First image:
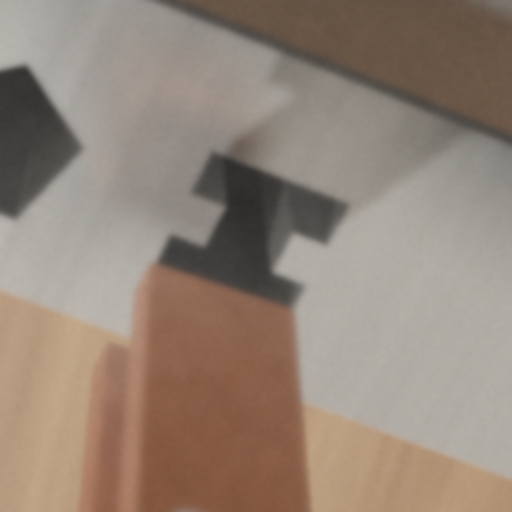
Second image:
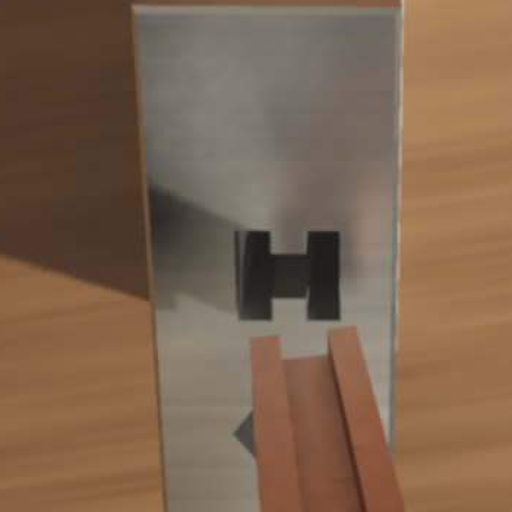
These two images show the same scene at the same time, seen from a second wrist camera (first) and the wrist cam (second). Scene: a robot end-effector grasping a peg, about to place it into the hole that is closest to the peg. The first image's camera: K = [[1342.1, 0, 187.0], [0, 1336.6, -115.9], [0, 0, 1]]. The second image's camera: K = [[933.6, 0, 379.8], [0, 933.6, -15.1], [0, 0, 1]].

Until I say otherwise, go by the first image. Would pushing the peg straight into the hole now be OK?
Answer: Not yet. Tilt the peg's back end 2 degrees right and 10 degrees to the near side, pivoting on its leading end. Shift the peg 0.40 cm right. Then guide it straight in.
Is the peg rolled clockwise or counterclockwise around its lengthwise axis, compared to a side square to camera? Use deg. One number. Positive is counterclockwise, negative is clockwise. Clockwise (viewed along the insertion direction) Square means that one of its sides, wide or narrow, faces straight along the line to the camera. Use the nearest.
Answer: -22
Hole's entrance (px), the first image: [249, 239]
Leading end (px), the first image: [192, 337]
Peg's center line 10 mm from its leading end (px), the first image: [190, 479]
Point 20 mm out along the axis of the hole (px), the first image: [272, 446]
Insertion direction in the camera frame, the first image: [-0.02, -0.28, 0.96]
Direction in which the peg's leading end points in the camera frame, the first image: [0.01, -0.44, 0.90]
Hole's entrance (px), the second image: [288, 277]
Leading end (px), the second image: [304, 376]
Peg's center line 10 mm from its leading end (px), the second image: [317, 458]
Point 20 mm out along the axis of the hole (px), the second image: [266, 430]
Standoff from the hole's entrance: 0.98 cm
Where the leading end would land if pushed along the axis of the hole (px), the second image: [310, 307]
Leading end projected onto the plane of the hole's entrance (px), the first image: [189, 247]
